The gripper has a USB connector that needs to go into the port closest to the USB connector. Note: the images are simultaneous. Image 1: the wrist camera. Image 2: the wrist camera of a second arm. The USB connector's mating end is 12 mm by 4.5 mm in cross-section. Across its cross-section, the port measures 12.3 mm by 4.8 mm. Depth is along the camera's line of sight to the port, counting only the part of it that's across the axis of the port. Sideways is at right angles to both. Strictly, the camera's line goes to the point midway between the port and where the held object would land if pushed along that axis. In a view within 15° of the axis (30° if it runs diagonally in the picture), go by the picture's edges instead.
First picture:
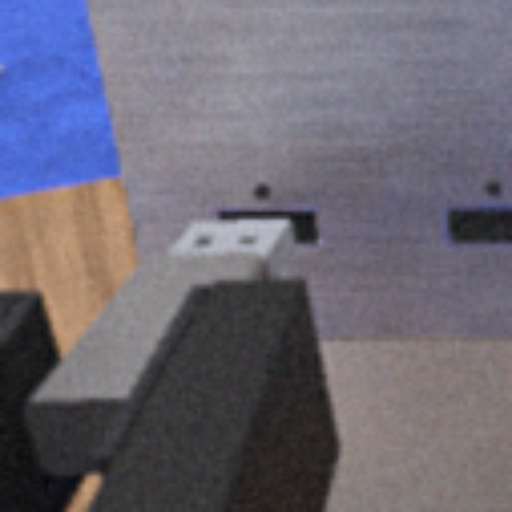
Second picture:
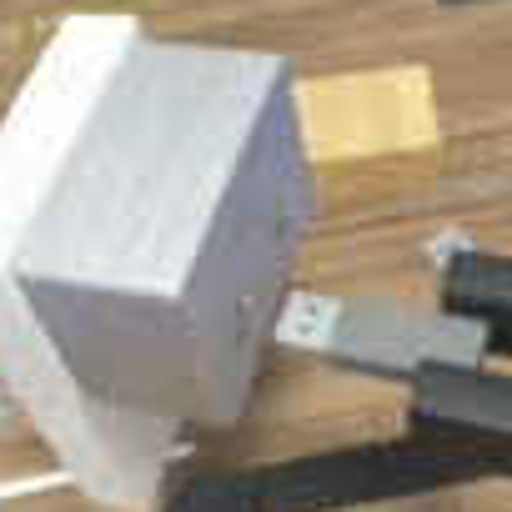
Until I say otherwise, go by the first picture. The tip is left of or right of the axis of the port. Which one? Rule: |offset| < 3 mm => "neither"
neither

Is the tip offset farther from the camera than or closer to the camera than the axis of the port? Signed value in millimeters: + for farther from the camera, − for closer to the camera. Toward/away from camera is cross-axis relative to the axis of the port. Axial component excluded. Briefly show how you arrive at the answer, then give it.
The first picture: tip at [245, 236], port at [269, 228]
The second picture: tip at [283, 319], port at [243, 323]
Let g be the gap along the axis, d the offset away from the first picture's camera, and s the offset to the right in the first picture
s ≈ -2.0 mm
In the first picture it looks 2.2 mm out along the axis: 0.51 g + 0.86 d + 0.01 s = 2.2
In the second picture it looks 8.1 mm out along the axis: 0.94 g + 0.13 d + 0.3 s = 8.1
Solving: g = 9.7 mm, d = -3.2 mm
=> -3.2

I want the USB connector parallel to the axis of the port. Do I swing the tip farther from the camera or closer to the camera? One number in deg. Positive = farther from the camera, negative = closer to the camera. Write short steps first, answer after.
Tip at [245, 236]
10 mm back along its center line: [217, 276]
If it were straight, that would be at [220, 276]
The difference has a component of 1.9 px farther from the camera
At about 7.57 px/mm, that's 1.9 / 7.57 = 0.3 mm
Its rear end leans asin(0.3 / 10) = 2° that way, so its tip points closer to the camera
=> +2

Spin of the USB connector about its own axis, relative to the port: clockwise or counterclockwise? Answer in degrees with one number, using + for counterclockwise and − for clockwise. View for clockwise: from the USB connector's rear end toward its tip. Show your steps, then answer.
Across its tip, its midline runs from [196, 237] to [294, 235]
Matched to the port, that would run from [195, 236] to [294, 237]
So it's rolled about 2° counterclockwise
=> +2
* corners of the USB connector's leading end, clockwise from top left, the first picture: [192, 220], [291, 218], [297, 252], [199, 254]
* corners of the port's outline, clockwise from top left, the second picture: [250, 293], [254, 306], [236, 353], [232, 341]
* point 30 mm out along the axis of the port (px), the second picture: [380, 346]
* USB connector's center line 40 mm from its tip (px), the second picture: [471, 359]
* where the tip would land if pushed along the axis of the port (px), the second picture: [240, 312]
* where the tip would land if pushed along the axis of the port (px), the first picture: [266, 201]
